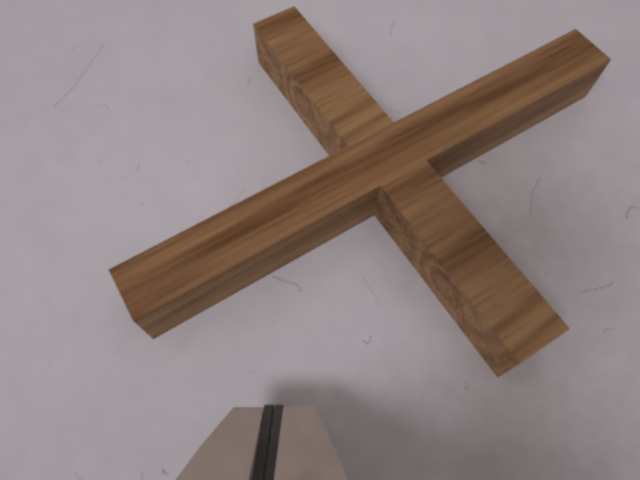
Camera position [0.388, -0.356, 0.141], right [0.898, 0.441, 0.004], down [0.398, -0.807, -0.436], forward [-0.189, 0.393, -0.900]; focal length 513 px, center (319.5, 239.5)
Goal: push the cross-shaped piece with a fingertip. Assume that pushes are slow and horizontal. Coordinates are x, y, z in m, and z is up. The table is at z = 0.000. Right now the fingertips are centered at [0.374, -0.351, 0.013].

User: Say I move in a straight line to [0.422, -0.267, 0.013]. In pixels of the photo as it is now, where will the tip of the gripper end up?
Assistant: [566, 229]

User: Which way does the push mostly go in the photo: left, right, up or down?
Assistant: right

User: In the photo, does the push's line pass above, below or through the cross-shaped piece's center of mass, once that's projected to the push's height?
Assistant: Below it

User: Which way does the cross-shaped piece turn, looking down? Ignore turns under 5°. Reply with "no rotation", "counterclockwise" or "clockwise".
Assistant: counterclockwise

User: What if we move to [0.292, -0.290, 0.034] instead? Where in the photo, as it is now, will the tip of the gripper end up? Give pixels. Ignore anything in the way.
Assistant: [112, 75]

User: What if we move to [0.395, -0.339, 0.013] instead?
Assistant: [379, 431]
